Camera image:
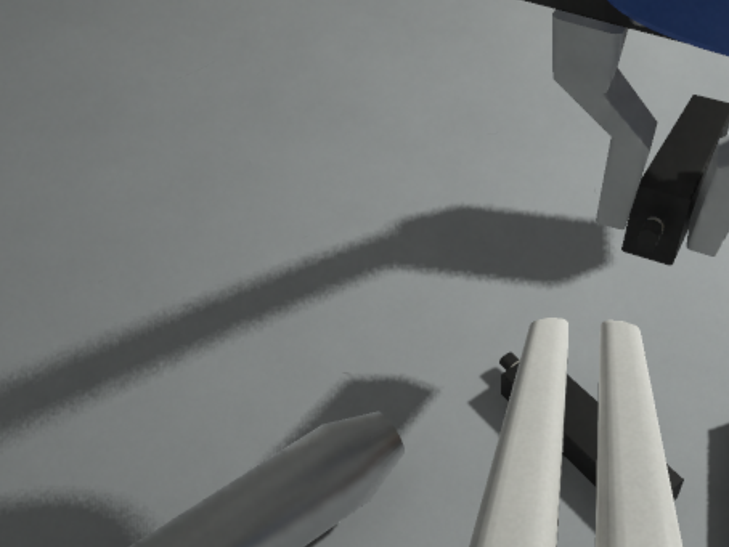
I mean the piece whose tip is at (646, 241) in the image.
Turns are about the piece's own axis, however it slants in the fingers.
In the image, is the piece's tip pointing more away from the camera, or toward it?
toward
